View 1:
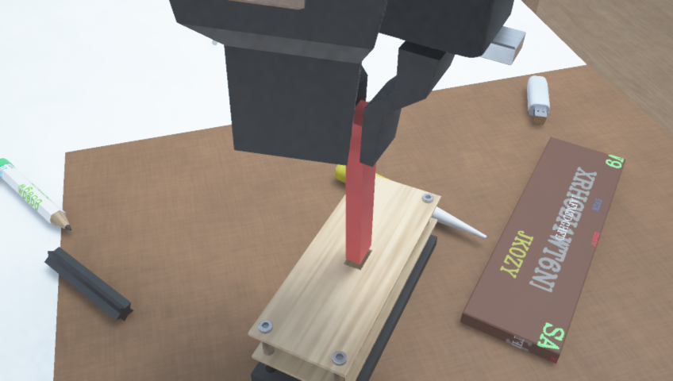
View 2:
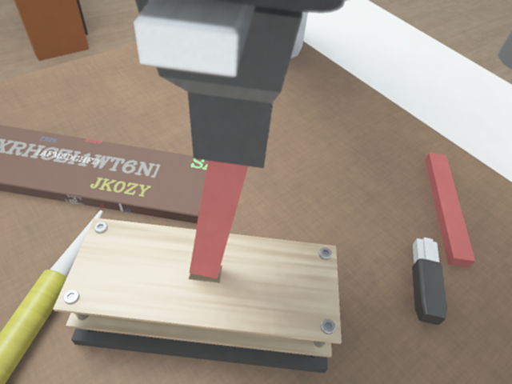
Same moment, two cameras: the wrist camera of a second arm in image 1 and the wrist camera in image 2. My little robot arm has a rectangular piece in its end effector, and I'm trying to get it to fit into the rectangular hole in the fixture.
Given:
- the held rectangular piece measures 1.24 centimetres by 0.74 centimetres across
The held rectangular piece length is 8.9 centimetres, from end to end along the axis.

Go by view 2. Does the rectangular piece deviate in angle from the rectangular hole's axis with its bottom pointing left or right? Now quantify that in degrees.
8° left
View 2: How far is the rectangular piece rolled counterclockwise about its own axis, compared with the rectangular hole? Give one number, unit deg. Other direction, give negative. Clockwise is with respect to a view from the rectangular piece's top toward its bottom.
-2
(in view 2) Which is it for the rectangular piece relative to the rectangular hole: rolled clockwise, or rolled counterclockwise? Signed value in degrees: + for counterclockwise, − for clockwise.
-2
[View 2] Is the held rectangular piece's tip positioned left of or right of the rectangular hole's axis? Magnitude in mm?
0 mm
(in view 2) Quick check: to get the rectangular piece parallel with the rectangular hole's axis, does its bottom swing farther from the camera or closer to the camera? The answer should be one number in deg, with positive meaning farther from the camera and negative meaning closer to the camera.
+1
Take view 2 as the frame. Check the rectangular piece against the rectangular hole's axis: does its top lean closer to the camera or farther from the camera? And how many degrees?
1° farther
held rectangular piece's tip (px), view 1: (358, 251)
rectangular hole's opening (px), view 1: (358, 256)
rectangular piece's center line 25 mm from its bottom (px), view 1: (359, 219)
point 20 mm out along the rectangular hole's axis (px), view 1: (359, 227)
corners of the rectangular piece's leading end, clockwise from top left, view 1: (357, 239), (371, 245), (359, 264), (345, 258)
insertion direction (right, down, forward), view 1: [0.00, 0.74, 0.67]
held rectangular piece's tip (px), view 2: (204, 268)
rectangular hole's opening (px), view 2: (205, 272)
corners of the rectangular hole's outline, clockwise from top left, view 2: (192, 261), (222, 265), (219, 282), (188, 279)
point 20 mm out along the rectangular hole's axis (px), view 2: (204, 247)
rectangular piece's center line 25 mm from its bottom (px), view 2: (212, 235)
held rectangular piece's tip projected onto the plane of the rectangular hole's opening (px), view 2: (204, 271)
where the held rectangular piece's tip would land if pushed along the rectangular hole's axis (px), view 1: (358, 256)
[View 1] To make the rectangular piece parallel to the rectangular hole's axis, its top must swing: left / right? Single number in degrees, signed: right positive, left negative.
0
